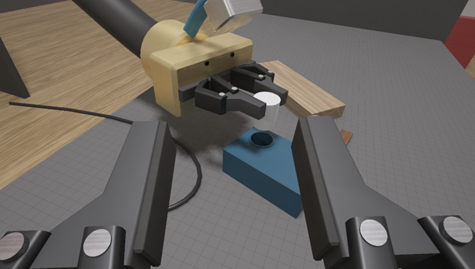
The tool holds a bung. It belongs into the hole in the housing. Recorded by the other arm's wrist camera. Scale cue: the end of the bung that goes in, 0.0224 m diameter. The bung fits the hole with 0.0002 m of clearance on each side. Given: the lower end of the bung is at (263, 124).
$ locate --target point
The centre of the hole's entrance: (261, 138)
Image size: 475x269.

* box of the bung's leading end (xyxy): [253, 118, 273, 130]
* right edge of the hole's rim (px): (272, 140)
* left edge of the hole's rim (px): (250, 137)
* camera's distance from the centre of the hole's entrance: 26.1 cm
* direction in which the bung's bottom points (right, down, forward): [-0.05, 0.79, 0.61]
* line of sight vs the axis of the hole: 52°
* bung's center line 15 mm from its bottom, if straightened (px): (265, 111)
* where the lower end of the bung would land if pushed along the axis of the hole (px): (260, 143)
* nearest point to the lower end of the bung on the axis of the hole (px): (264, 120)

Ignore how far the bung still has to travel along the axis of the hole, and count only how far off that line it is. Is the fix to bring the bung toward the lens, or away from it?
Away from the lens, 7.4 mm.

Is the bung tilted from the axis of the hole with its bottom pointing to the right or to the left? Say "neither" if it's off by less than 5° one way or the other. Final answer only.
neither
